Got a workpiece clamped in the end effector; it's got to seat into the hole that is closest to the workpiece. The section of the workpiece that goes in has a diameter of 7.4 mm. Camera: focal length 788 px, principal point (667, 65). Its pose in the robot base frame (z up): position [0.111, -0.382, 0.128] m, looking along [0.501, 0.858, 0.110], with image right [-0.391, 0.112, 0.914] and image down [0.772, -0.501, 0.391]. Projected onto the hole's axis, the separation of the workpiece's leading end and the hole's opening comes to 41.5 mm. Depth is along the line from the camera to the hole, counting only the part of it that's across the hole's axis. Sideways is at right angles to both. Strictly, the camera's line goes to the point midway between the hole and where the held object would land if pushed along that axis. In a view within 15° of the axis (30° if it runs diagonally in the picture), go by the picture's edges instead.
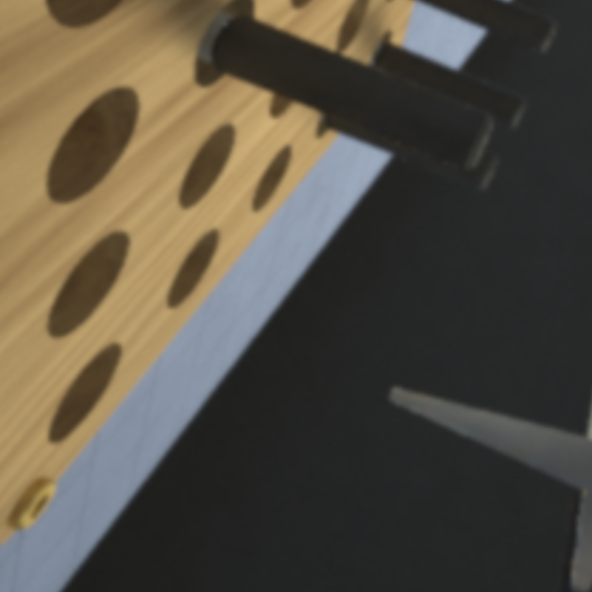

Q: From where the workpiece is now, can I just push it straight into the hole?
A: Yes. It's lined up and straight, so push it straight in.

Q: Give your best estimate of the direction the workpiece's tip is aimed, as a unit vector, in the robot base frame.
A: [0.01, 0.00, -1.00]

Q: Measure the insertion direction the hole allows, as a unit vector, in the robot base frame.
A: [0.00, 0.00, -1.00]

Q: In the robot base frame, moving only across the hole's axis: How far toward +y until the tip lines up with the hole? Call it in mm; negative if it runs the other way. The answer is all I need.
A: -1.1

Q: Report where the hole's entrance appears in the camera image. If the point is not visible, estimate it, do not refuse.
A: (90, 283)

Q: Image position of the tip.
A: (391, 393)

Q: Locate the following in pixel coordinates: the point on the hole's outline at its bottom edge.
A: (54, 338)

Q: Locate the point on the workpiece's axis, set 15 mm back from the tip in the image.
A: (491, 429)

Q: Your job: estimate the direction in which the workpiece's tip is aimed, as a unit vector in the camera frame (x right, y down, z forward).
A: [-0.92, -0.39, -0.11]

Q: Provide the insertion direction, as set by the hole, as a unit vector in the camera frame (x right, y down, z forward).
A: [-0.91, -0.39, -0.11]

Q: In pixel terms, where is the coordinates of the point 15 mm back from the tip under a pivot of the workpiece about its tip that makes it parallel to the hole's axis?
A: (491, 429)

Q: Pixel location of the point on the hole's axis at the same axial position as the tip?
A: (390, 392)

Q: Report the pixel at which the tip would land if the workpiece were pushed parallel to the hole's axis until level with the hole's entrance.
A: (96, 286)
